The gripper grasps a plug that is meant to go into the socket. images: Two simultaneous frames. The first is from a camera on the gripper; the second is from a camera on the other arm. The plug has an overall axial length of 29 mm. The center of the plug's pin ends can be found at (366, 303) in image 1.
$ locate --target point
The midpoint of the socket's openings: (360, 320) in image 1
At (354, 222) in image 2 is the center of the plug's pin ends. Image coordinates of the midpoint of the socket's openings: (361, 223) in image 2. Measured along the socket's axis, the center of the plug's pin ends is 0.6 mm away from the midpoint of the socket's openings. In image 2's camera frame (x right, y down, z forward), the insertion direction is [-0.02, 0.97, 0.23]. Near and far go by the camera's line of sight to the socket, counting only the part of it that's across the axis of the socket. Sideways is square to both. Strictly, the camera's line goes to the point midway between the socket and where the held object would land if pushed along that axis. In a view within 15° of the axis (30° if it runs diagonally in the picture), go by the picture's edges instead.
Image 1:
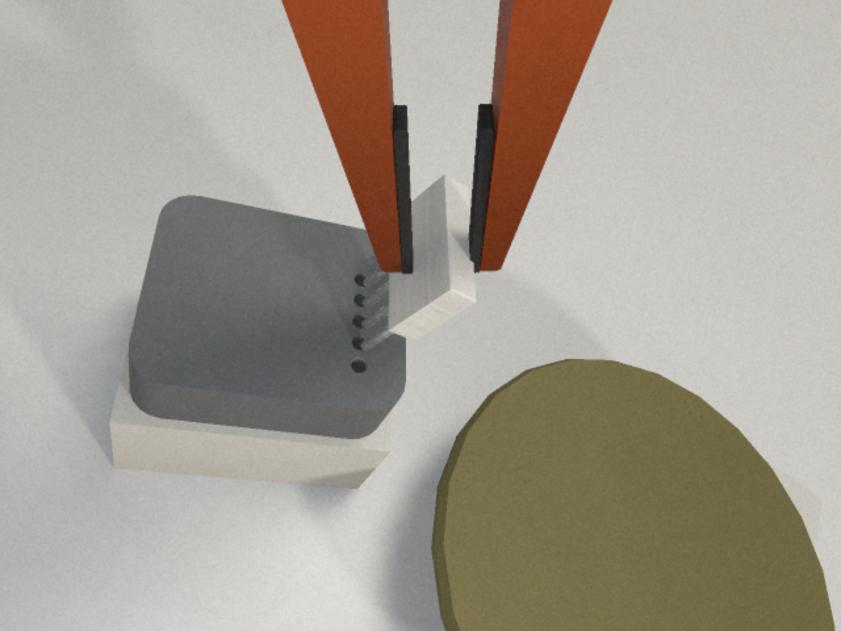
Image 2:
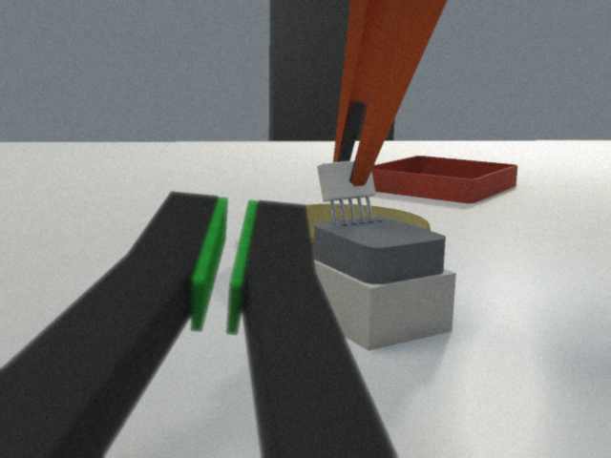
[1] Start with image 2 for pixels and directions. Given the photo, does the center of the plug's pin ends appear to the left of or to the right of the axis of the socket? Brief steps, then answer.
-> Bottom at (354, 222), socket at (361, 223)
Gap along the axis ≈ 0.6 mm
Pushed straight in, it lands at (354, 223)
Its miss has a component of 7.9 px left
Scale that way ≈ 2.1 px/mm
Offset = 7.9 / 2.1 = 3.8 mm
Answer: left

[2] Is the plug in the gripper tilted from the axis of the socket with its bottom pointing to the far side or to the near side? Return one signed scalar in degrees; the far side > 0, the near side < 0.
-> -17

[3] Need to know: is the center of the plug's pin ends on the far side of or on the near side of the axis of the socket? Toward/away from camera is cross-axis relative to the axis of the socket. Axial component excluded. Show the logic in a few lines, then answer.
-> Image 2: bottom at (354, 222), socket at (361, 223)
Image 1: bottom at (366, 303), socket at (360, 320)
Let g be the gap along the axis, d the offset away from image 2's camera, and s the offset to the right in image 2
s ≈ -3.8 mm
In image 2 it looks 0.3 mm out along the axis: 0.98 g + 0.22 d = 0.3
In image 1 it looks -0.6 mm across the axis (right is positive): 0.97 d - 0.23 s = -0.6
Solving: g = 0.6 mm, d = -1.5 mm
Answer: near side

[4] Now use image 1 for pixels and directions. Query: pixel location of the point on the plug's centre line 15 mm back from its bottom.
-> (411, 270)

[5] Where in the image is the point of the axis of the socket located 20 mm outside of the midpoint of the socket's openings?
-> (389, 266)

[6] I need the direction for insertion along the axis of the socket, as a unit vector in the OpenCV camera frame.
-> [-0.33, 0.49, 0.80]

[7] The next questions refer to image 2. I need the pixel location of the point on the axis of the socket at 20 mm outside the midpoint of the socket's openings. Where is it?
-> (363, 181)

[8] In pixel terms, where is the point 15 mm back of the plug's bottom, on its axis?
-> (348, 191)

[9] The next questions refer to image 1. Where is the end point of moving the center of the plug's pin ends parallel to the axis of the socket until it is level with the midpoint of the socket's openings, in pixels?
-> (365, 305)

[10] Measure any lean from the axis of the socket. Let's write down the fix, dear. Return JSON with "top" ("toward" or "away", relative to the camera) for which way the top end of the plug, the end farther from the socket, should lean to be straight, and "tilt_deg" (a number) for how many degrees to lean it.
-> {"top": "toward", "tilt_deg": 8}
